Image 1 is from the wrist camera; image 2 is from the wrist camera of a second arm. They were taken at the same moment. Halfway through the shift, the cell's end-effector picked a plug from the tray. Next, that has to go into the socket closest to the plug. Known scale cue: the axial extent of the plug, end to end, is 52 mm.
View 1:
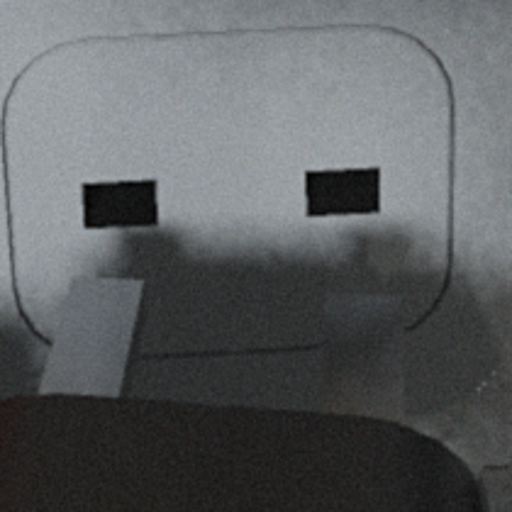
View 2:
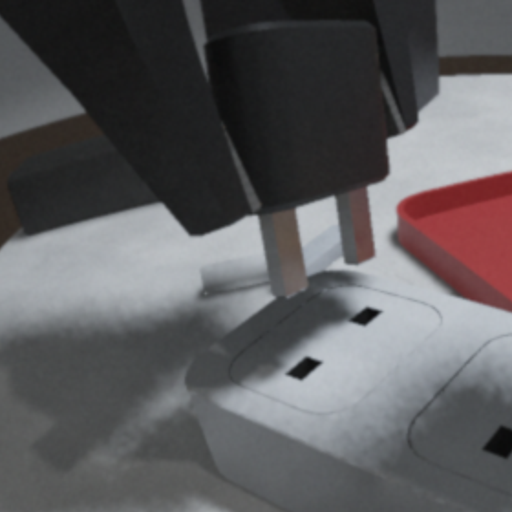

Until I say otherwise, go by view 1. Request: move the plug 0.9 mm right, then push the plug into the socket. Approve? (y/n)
No. Tilt the plug's rear end 11° right and 9° to the near side, pivoting on its leading end. Then make that move, and push it straight in.
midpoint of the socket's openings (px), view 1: (231, 198)
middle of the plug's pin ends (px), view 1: (235, 299)
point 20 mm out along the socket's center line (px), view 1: (250, 327)
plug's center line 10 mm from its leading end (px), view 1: (223, 393)
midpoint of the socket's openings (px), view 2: (336, 340)
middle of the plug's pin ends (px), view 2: (327, 276)
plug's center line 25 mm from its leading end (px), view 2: (310, 158)
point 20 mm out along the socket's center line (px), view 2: (322, 261)
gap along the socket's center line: 15.8 mm
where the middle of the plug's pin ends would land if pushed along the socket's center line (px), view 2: (337, 338)
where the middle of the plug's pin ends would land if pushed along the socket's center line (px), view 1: (222, 201)
